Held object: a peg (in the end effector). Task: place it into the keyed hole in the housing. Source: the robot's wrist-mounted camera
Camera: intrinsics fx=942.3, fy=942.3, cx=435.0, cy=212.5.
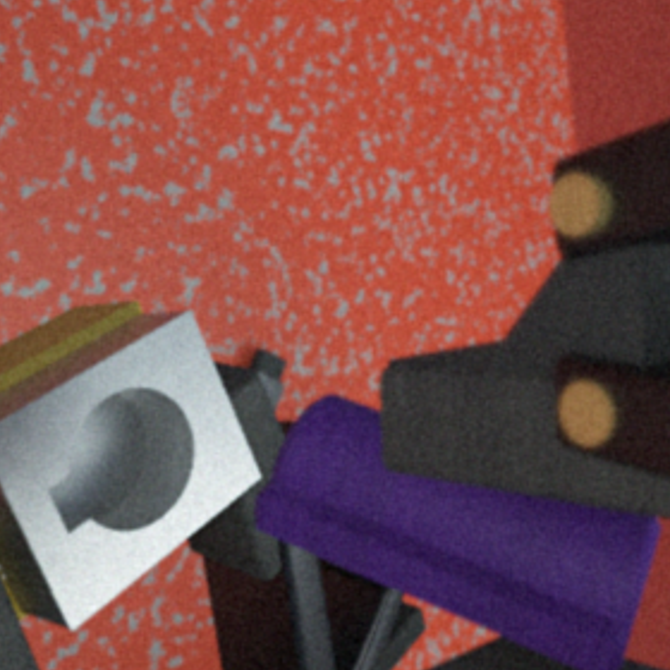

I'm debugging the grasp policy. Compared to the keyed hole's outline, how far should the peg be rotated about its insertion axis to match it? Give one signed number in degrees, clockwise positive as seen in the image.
-9°
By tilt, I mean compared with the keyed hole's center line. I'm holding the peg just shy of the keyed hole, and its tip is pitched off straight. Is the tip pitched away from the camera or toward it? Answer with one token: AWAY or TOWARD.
TOWARD
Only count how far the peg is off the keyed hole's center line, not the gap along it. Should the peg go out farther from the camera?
No
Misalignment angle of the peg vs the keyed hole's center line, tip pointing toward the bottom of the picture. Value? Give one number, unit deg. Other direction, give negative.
-15
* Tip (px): (300, 458)
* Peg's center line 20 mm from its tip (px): (476, 529)
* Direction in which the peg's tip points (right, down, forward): [-0.92, -0.27, 0.30]
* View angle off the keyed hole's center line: 32 degrees
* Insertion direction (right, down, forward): [-0.75, 0.11, 0.65]
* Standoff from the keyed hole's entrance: 27.8 mm
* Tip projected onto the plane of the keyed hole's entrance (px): (152, 446)
